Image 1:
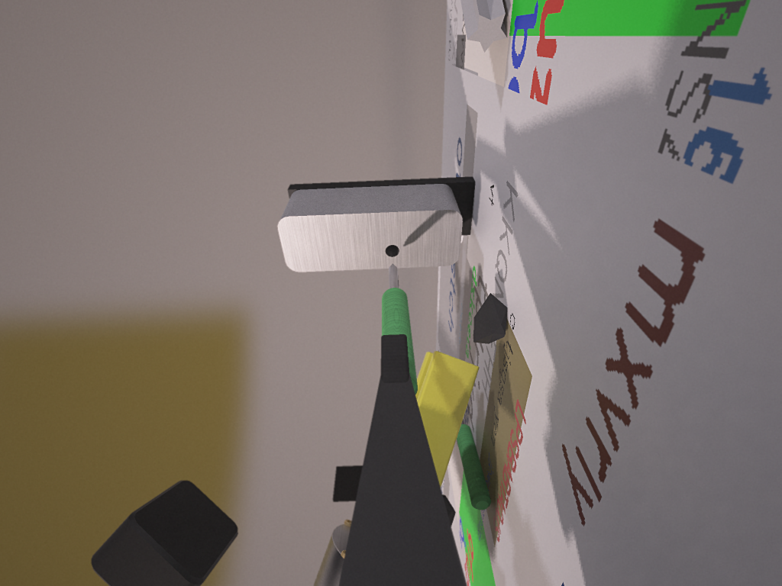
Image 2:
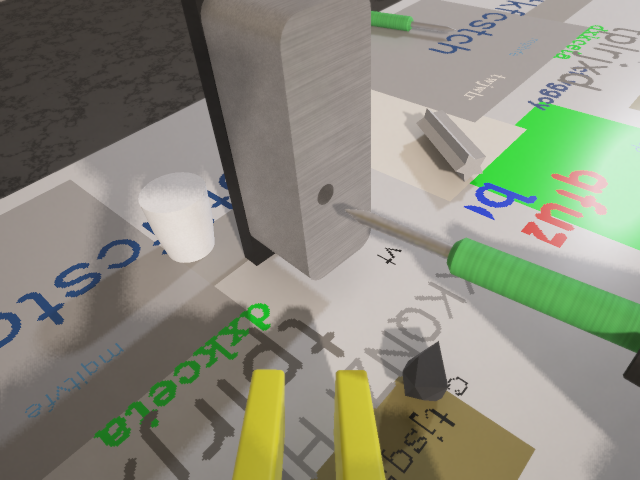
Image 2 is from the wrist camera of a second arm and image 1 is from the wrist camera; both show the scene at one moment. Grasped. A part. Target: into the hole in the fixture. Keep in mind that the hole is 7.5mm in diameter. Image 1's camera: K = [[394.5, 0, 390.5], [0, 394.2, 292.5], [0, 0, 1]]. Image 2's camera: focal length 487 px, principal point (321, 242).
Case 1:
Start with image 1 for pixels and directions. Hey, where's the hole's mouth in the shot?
(392, 250)

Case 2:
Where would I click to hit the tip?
(392, 264)

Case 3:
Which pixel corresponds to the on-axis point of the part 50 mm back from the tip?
(395, 313)

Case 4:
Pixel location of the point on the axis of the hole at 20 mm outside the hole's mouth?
(393, 271)

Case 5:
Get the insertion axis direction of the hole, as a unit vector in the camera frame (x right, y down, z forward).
[-0.02, -0.60, 0.80]

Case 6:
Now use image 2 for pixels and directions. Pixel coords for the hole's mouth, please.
(325, 194)

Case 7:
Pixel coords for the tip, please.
(345, 209)

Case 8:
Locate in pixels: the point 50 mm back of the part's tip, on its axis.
(501, 273)

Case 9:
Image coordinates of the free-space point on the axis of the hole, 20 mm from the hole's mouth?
(371, 220)

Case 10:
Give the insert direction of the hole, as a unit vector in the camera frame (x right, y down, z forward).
[-0.70, -0.45, 0.55]

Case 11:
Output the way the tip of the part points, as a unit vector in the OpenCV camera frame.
[-0.81, -0.37, 0.46]

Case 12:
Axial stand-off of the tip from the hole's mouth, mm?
10.5 mm

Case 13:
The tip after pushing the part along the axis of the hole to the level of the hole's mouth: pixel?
(322, 196)

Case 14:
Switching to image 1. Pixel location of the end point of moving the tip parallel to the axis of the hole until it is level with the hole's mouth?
(392, 253)

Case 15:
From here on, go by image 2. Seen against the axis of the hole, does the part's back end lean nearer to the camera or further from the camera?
Further

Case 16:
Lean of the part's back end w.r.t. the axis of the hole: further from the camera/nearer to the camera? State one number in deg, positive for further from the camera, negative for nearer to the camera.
6.5

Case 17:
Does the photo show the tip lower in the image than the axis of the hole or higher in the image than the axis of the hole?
Lower

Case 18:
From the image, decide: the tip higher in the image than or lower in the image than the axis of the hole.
Lower
